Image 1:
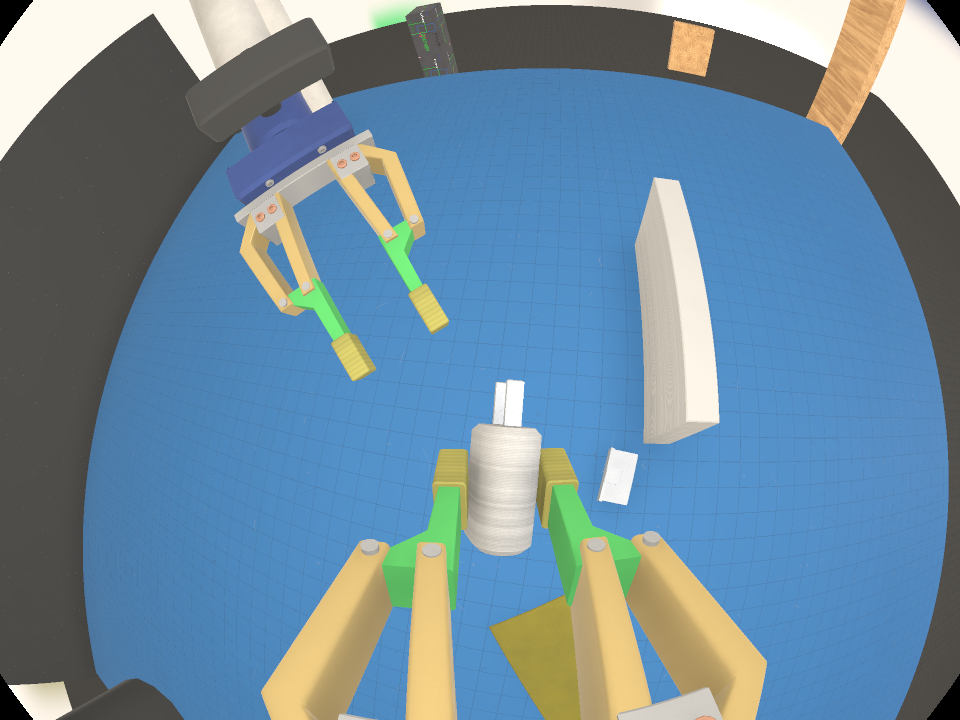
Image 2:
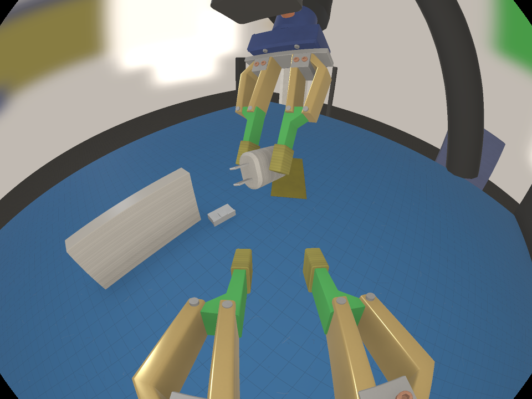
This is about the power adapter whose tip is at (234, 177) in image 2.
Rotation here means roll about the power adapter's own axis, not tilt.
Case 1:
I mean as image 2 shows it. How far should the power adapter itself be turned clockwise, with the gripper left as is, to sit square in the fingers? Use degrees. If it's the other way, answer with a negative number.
15

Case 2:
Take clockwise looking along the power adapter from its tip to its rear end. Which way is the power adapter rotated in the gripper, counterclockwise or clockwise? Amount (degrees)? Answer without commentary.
counterclockwise, 15°
